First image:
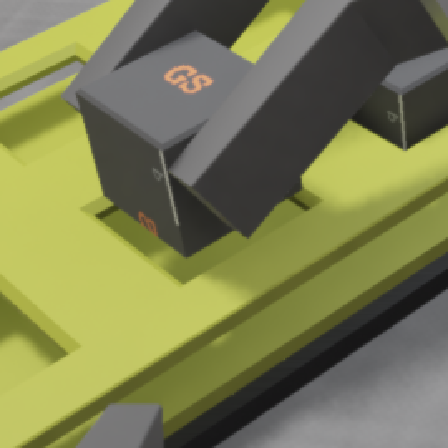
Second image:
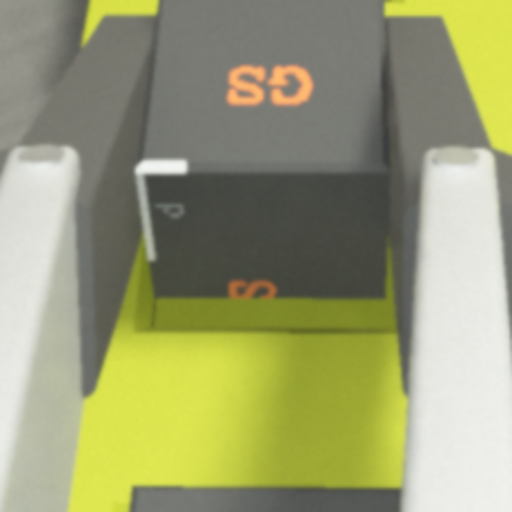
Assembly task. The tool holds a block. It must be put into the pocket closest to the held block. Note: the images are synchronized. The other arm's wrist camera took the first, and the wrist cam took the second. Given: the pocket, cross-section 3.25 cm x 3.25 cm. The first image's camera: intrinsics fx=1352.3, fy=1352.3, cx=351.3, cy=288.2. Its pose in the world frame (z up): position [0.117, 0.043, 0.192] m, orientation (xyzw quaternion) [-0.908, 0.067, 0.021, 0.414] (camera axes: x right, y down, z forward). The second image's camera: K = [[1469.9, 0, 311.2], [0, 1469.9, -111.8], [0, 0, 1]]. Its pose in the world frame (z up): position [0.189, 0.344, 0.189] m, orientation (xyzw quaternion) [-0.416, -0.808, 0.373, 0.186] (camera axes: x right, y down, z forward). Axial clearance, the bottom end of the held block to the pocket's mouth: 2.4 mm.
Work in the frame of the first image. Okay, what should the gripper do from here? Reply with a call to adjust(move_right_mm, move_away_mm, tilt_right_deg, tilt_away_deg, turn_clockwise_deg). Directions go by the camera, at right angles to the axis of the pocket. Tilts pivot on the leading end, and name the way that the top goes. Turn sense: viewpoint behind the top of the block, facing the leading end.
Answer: adjust(-1.0, 0.5, 0, 0, 0)
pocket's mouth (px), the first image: (199, 204)
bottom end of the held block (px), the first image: (203, 195)
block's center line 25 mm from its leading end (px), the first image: (181, 92)
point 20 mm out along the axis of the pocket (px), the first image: (182, 124)
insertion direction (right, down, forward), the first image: [0.09, 0.75, 0.66]
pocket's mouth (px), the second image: (281, 214)
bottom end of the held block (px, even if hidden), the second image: (273, 207)
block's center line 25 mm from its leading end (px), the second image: (267, 83)
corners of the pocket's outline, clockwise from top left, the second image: (171, 122), (396, 122), (404, 320), (150, 318)
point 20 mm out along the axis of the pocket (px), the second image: (277, 118)
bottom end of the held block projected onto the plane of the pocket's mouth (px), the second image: (274, 218)
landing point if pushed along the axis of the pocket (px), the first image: (205, 205)
